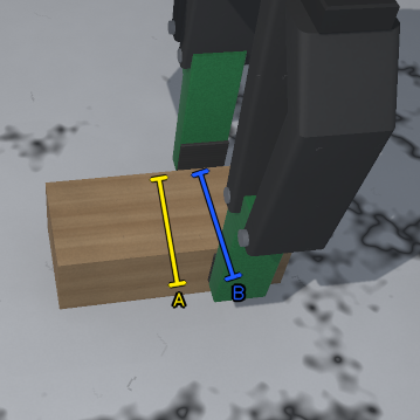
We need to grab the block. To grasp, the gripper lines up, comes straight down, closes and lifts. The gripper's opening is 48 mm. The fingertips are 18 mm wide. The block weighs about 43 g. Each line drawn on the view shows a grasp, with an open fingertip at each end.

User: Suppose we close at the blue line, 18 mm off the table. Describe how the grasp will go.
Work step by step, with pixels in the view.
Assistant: Open fingertips: [200, 173] and [233, 277]
Way in: clear.
The fingers overlap it by 7 mm from their tips.
Width at the pads: 36 mm
Once gripped, the pads press on it head-on.
Weight: about 43 g
Center of mass: [165, 233], 17 mm horizontally from the middle of where it's gripped
The pads can hold that.
Answer: It's held firmly, and lifts cleanly.
